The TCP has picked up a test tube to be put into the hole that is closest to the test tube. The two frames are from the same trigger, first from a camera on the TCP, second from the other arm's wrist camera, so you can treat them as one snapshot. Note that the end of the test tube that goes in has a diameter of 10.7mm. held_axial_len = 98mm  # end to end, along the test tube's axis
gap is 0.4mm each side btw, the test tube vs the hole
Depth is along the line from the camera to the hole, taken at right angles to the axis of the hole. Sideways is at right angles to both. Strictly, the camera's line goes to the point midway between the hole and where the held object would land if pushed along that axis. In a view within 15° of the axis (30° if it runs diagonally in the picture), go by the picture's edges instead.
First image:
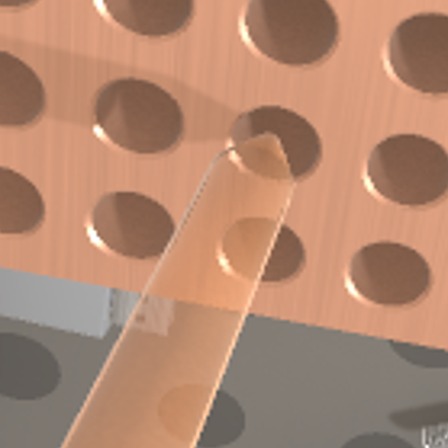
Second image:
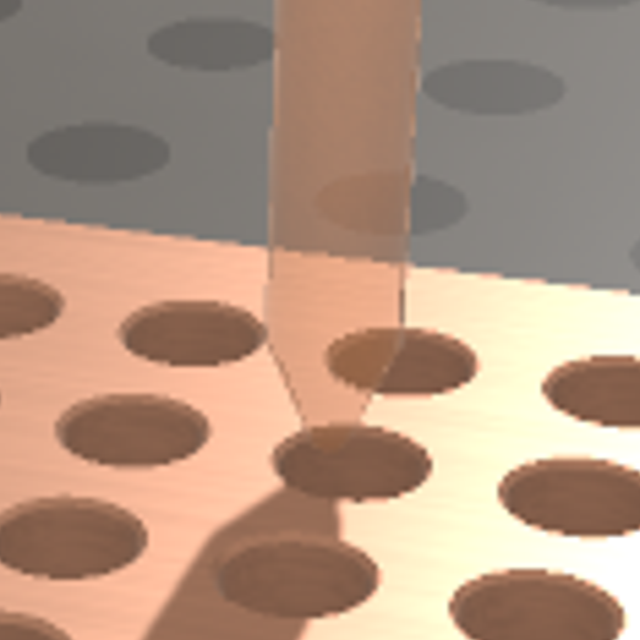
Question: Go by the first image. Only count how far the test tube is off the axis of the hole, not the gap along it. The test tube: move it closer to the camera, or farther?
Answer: Farther

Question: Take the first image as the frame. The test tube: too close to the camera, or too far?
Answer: Too close

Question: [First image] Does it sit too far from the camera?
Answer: No.

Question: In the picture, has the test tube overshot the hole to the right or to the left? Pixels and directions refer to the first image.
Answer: It has overshot to the left.

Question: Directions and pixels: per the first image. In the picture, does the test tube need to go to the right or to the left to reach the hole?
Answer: It needs to go to the right.
